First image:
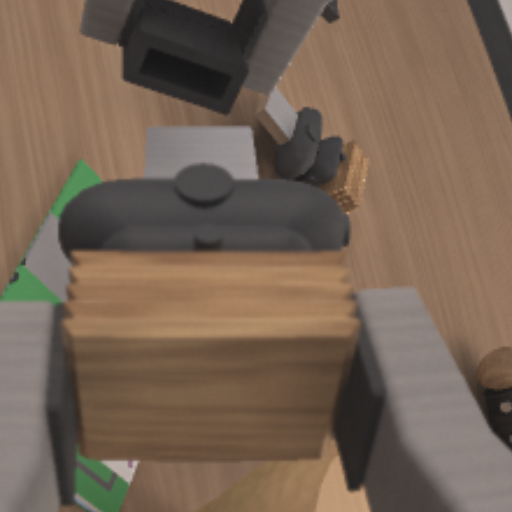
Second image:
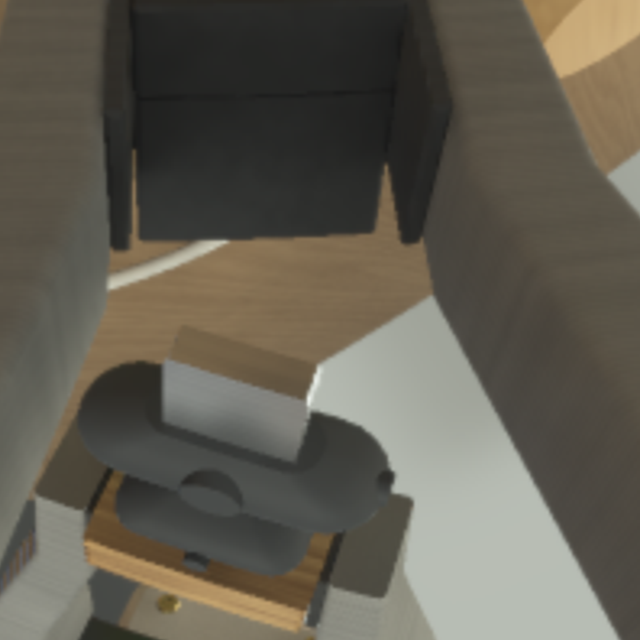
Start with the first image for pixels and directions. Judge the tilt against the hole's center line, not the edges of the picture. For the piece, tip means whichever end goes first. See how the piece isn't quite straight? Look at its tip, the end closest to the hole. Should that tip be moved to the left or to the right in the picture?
Left

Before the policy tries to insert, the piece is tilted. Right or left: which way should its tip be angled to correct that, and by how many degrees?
Left, 5 degrees

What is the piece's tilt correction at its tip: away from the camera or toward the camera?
The tip needs 6° away from the camera.

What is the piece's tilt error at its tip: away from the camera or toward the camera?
The tip is off by 6° toward the camera.

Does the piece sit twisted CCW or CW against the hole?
It sits twisted 22° CCW.

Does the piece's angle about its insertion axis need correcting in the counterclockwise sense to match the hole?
No.

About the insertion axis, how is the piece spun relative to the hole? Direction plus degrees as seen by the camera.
CCW 22°
